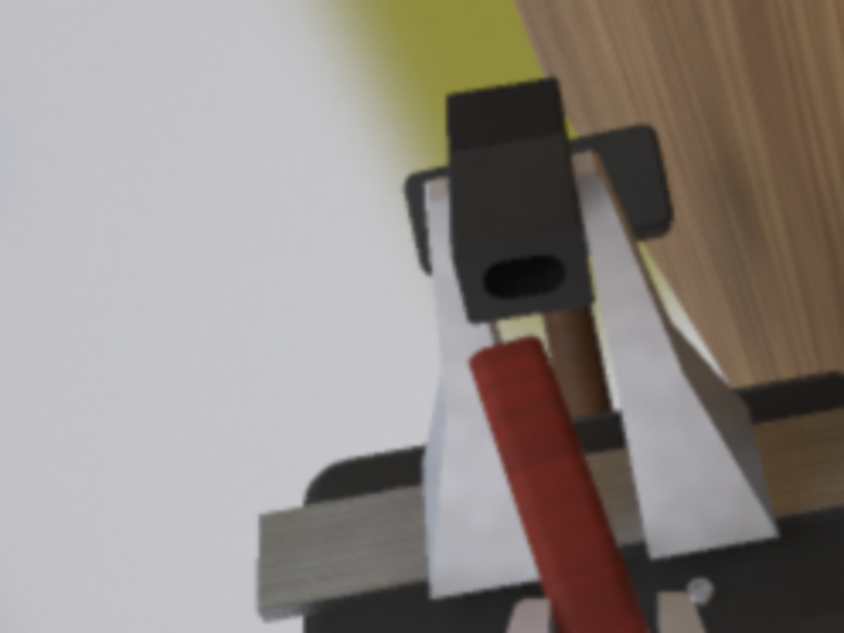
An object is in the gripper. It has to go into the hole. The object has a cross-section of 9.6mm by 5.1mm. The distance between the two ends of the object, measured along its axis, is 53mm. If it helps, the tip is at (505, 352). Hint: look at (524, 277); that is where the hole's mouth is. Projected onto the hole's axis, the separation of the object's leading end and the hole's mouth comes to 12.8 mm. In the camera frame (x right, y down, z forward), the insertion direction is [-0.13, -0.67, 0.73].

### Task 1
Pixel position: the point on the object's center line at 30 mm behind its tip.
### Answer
(580, 566)
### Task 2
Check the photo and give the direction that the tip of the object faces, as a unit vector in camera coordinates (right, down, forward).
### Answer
[-0.33, -0.83, 0.46]
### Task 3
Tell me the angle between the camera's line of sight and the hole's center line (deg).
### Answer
36°
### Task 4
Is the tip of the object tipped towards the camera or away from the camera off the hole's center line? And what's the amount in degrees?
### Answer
towards, 18°
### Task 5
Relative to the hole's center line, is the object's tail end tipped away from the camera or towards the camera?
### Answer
away
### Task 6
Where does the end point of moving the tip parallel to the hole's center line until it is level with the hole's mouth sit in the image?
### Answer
(501, 290)
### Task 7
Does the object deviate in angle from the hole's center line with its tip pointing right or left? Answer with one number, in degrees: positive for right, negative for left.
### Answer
-12
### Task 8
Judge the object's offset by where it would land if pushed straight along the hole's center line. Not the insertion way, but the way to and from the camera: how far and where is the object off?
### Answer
1.8 mm too far from the camera
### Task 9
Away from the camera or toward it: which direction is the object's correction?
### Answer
Toward the camera.
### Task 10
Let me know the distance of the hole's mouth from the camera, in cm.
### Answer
16.7 cm
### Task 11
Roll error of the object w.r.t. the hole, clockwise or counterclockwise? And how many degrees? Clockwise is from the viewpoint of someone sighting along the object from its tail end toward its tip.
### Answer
clockwise, 2°
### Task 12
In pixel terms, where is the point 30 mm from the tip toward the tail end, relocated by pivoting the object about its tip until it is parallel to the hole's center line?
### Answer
(520, 532)
